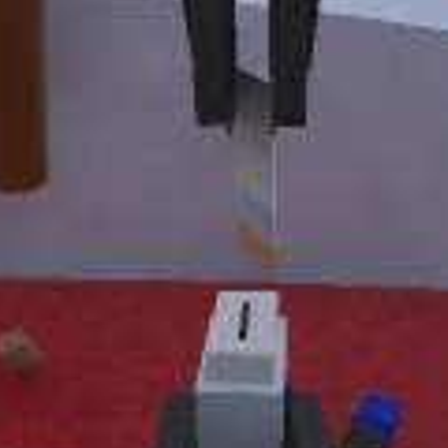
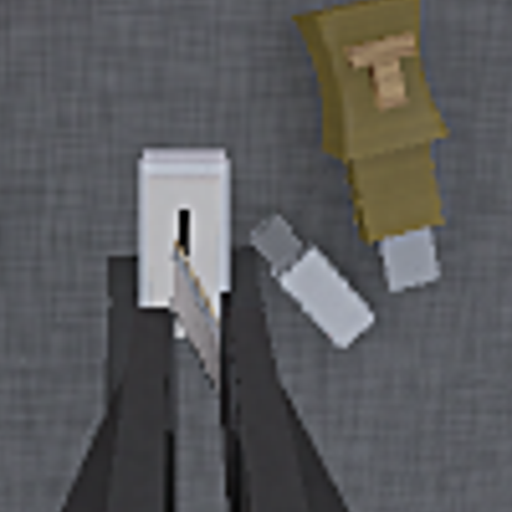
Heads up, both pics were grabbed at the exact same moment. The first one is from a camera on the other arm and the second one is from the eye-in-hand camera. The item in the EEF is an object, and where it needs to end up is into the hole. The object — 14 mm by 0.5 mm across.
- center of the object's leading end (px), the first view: (255, 255)
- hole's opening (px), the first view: (244, 319)
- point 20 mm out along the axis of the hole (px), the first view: (243, 197)
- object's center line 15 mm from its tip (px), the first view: (254, 163)
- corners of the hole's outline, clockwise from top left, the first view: (243, 301), (250, 301), (245, 339), (237, 339)
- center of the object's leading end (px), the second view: (197, 282)
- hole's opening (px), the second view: (184, 259)
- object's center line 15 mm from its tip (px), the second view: (198, 320)
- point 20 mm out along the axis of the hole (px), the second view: (184, 291)
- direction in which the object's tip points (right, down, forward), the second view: [-0.02, -0.32, 0.95]
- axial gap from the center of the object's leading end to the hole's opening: 11.1 mm
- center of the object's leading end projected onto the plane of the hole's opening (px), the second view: (196, 265)
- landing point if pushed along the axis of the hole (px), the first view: (255, 321)

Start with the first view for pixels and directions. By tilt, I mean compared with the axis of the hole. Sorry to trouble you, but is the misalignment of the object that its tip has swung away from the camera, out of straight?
Yes

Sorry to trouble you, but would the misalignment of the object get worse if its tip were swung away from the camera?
Yes

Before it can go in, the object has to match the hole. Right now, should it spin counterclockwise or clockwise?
clockwise

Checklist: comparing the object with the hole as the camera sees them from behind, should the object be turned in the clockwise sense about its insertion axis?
Yes

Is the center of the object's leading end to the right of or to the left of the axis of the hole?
right

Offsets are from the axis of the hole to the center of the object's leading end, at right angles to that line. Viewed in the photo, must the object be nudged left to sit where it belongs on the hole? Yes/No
Yes

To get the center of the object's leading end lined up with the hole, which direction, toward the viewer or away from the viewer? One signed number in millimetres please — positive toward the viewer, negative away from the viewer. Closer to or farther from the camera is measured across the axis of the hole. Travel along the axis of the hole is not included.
-0.9

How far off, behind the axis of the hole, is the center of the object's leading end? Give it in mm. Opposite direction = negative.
-0.9

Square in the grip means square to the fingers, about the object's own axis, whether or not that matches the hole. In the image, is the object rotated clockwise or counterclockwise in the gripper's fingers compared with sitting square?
counterclockwise

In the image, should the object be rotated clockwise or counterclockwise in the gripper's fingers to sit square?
clockwise
